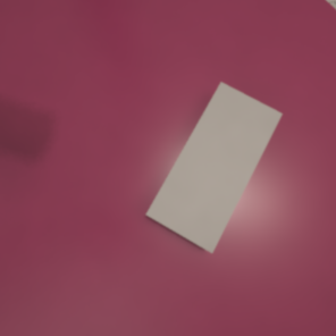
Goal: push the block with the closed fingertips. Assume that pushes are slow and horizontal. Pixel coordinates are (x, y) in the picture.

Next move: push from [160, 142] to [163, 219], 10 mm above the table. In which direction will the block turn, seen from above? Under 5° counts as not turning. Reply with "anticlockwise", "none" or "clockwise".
anticlockwise
